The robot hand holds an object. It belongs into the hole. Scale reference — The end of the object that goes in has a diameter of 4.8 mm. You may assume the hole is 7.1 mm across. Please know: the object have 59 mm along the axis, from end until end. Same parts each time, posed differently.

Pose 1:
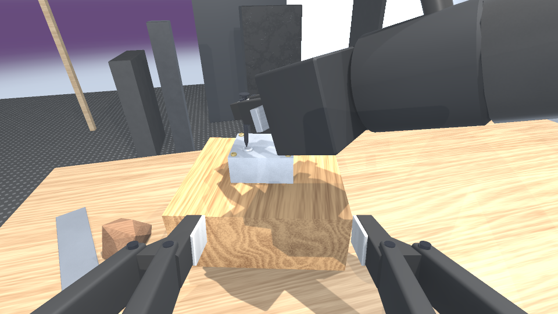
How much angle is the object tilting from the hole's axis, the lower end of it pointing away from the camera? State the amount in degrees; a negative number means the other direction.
-1
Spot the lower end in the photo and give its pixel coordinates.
[246, 147]

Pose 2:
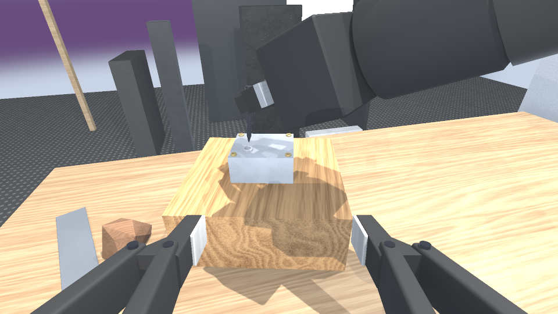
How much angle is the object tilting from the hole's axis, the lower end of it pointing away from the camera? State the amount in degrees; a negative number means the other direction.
-6
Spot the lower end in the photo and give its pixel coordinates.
[248, 142]

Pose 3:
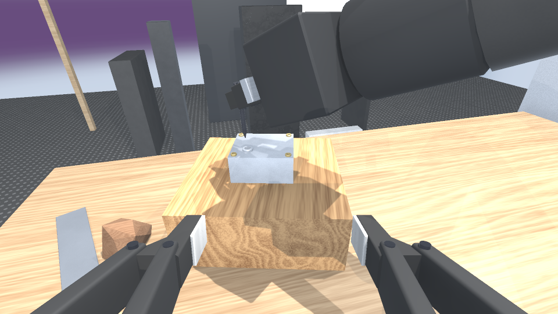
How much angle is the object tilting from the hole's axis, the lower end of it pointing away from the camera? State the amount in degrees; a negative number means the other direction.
-4
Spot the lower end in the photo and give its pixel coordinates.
[245, 137]

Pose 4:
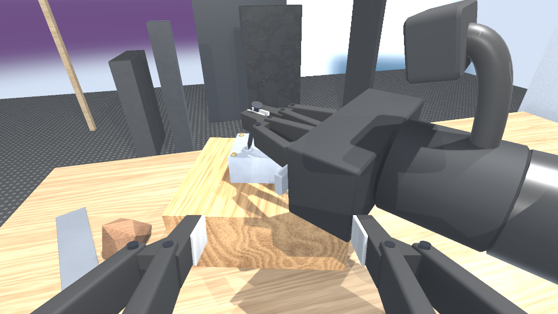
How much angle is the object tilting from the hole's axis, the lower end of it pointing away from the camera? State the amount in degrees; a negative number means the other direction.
18
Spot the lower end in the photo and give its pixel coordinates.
[248, 149]

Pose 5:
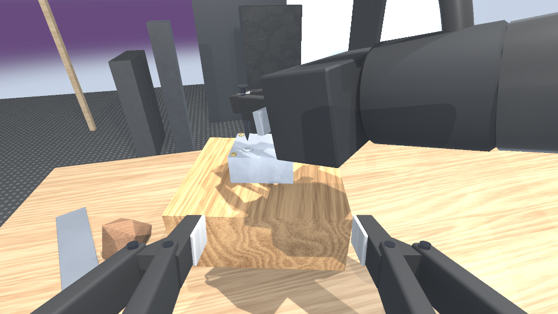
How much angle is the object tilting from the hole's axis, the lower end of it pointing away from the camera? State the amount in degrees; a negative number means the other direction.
0
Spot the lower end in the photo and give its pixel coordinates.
[247, 140]

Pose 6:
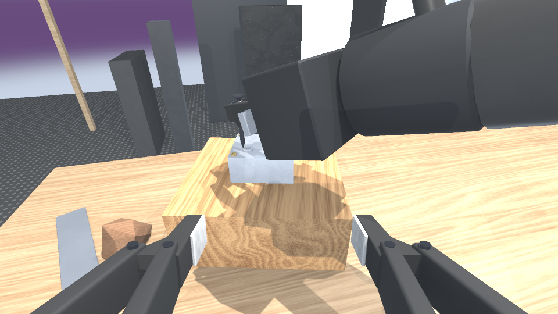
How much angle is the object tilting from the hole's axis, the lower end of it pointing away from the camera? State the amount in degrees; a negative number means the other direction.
0
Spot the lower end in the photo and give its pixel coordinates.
[243, 148]
